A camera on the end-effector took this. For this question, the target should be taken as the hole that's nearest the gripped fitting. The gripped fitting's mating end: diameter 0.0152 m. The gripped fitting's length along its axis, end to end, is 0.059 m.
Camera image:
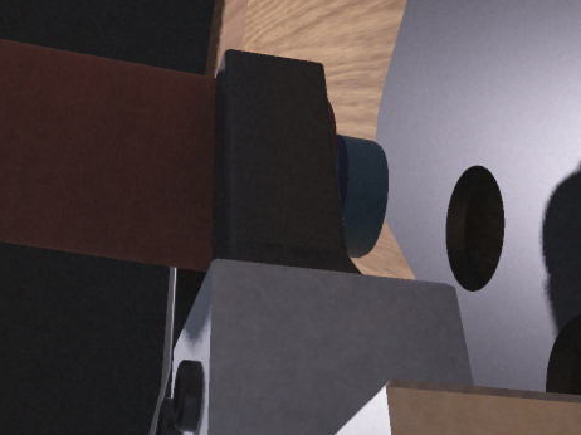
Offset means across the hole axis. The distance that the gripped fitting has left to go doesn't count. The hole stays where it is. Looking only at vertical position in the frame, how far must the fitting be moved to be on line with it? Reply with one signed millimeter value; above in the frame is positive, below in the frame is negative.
-2.0 mm
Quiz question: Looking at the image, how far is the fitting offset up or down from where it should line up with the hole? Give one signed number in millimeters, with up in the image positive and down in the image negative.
+2.0 mm
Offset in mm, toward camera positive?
5.7 mm
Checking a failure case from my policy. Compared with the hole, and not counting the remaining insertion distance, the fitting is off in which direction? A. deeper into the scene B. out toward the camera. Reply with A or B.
B
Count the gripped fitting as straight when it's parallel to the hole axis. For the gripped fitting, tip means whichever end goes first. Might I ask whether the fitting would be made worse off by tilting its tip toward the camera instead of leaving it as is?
Yes
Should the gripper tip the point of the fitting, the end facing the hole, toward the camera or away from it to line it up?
Away from it
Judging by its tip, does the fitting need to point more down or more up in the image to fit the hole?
up
